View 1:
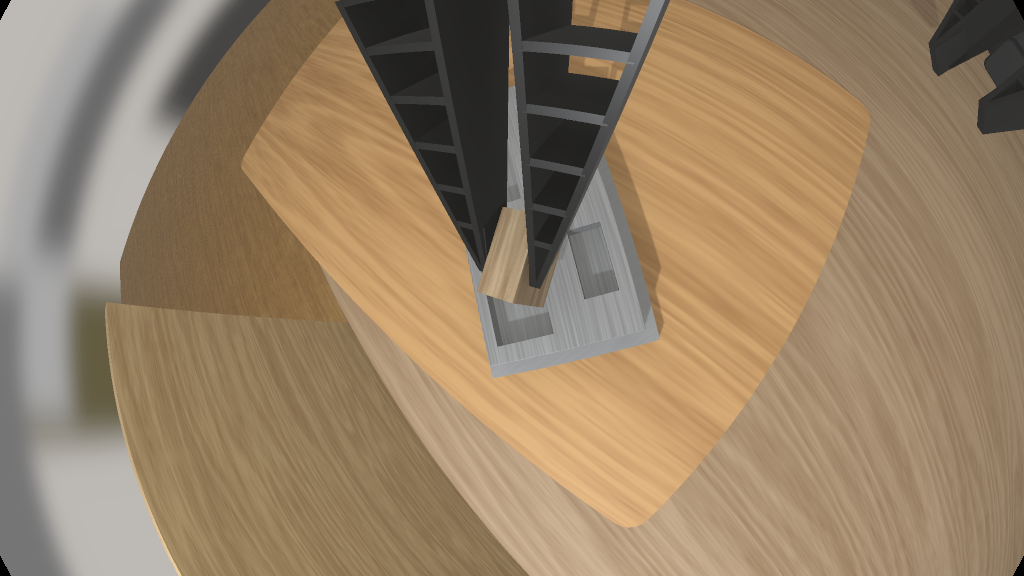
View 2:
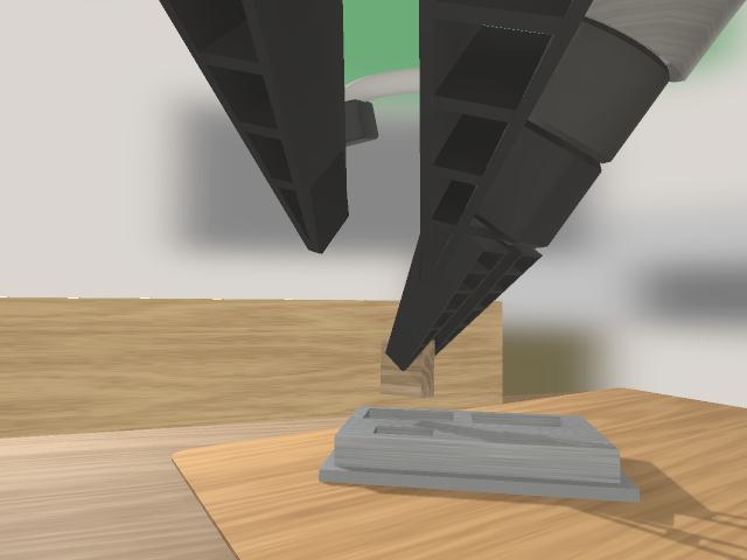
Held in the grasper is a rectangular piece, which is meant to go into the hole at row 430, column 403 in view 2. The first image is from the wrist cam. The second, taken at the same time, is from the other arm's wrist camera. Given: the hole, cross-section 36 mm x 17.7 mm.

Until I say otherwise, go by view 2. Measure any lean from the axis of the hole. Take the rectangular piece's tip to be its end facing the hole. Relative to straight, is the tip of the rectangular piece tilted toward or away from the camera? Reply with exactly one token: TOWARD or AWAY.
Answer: TOWARD
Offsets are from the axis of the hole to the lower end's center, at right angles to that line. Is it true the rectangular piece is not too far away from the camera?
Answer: No
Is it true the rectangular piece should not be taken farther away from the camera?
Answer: Yes
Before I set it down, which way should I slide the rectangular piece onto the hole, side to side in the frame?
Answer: Left
